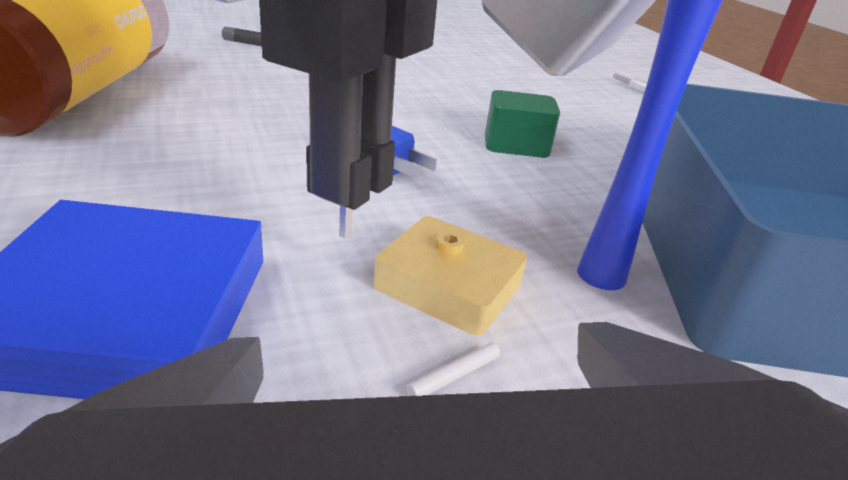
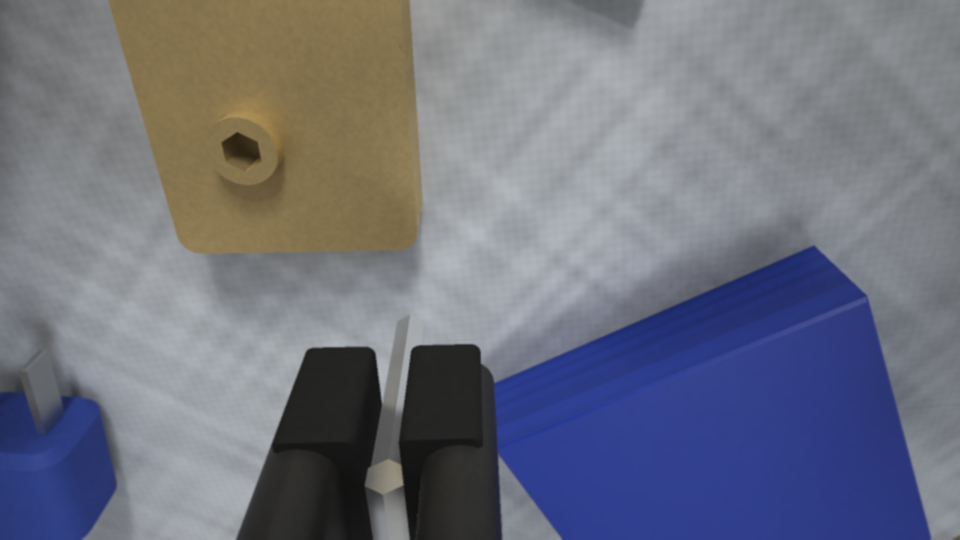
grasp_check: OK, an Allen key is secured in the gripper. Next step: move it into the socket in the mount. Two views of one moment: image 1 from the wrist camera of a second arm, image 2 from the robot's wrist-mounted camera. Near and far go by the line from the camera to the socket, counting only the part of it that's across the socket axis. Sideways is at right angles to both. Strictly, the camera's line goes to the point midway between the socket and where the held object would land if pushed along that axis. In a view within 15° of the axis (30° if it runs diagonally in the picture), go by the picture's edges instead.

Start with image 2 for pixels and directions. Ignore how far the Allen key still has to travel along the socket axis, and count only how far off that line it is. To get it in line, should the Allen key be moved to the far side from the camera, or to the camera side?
To the camera side, 18.2 mm.

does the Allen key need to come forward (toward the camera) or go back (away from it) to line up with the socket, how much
forward, 18.2 mm

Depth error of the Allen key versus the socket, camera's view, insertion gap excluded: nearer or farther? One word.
farther

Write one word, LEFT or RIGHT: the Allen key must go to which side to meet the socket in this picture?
LEFT

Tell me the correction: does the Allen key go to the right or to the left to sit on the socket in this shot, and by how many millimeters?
To the left, 34.4 millimeters

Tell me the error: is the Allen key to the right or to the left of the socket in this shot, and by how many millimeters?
To the right, 34.4 millimeters
